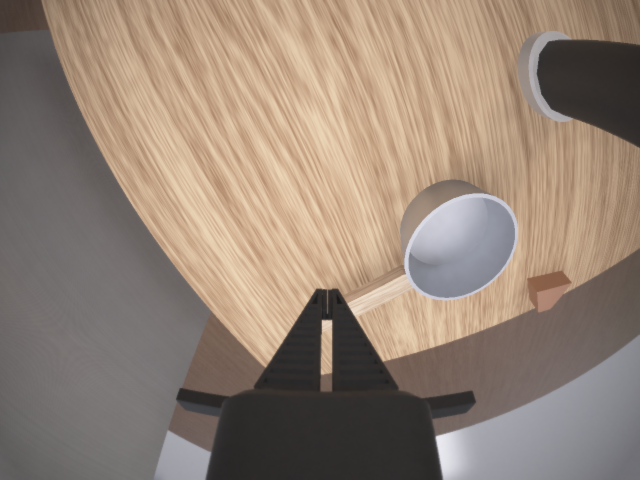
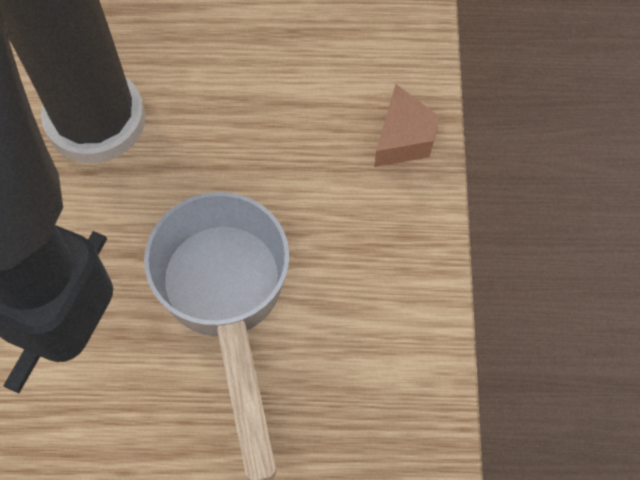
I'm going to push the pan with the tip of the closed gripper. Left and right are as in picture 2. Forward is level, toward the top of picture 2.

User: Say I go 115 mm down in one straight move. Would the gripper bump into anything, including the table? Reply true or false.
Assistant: false
